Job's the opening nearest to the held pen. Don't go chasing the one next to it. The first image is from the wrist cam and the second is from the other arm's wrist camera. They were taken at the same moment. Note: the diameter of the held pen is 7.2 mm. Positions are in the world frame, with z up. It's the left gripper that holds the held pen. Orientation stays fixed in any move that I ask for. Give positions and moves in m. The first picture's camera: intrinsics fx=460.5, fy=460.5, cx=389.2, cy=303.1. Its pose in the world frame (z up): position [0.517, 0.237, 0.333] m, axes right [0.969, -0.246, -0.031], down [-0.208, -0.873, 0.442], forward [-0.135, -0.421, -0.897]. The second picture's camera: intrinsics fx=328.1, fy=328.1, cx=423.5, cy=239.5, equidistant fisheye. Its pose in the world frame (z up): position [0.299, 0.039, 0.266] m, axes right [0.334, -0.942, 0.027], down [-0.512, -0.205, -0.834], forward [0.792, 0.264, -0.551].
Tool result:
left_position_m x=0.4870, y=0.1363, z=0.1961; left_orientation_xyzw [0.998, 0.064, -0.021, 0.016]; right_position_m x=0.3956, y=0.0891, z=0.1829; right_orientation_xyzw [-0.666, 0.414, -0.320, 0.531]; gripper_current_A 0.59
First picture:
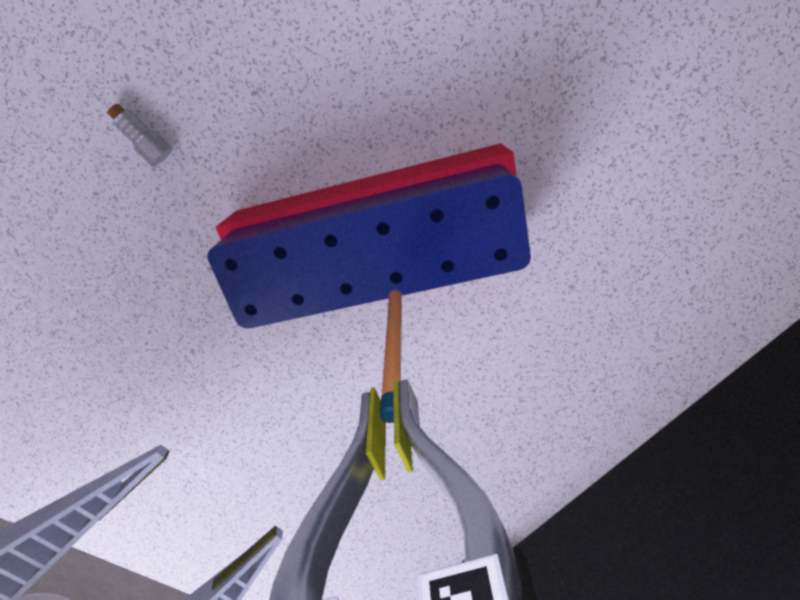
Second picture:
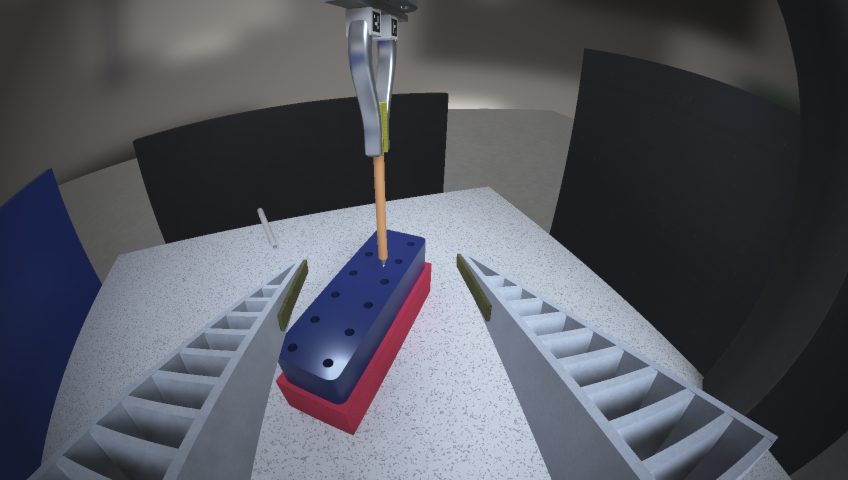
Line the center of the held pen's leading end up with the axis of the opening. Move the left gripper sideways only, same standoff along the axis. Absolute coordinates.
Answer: x=0.4869, y=0.1363, z=0.1961

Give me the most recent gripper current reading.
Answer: 0.59 A

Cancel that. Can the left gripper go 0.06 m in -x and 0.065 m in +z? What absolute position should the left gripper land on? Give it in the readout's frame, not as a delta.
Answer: x=0.4270, y=0.1363, z=0.2611
